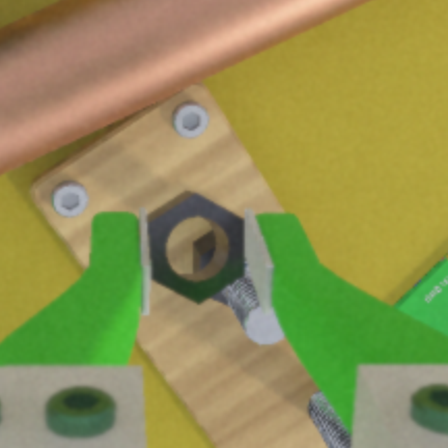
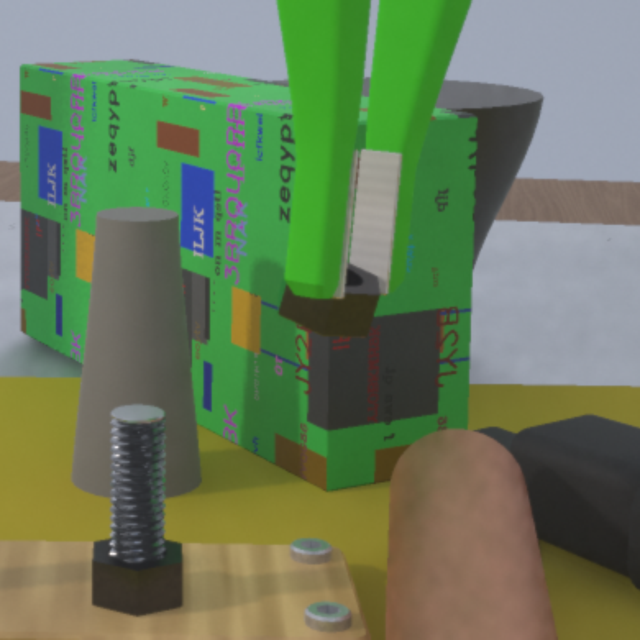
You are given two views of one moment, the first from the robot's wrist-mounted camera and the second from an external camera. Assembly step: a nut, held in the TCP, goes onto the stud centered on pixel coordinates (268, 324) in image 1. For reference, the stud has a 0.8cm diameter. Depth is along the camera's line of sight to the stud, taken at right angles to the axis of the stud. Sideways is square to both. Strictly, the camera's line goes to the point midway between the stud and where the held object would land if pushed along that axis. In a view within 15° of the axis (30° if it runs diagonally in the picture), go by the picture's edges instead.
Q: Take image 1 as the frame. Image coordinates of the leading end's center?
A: (186, 243)

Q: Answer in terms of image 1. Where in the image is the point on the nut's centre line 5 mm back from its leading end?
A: (194, 247)

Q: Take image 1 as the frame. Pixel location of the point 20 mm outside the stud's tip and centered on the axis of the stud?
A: (308, 387)

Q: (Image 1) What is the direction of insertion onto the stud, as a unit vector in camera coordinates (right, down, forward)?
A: [-0.21, -0.31, 0.93]

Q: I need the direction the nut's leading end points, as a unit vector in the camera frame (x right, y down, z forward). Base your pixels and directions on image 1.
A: [-0.22, -0.03, 0.98]

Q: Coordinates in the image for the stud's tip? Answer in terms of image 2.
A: (138, 411)

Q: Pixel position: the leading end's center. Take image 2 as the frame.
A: (321, 317)

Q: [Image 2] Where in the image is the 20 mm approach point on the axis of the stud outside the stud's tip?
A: (138, 273)

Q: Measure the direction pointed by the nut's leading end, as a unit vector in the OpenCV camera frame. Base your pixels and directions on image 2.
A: [-0.22, 0.93, 0.30]

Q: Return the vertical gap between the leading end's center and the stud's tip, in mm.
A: 13.3

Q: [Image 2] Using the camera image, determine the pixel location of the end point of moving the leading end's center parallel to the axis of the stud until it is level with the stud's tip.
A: (319, 408)

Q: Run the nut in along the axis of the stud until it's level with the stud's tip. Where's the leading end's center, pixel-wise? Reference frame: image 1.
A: (168, 210)

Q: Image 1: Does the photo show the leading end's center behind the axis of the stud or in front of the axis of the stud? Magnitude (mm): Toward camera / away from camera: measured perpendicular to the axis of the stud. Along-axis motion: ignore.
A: 25.7 mm in front

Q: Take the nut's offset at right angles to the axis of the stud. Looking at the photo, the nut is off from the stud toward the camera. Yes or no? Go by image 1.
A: Yes

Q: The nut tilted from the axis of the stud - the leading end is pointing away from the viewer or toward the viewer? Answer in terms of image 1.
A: Away

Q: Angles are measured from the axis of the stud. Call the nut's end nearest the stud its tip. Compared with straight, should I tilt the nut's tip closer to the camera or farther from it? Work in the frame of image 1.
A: Closer to the camera.

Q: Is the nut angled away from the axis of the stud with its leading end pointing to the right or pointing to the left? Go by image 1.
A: Left

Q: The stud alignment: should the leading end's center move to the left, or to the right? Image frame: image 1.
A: Right
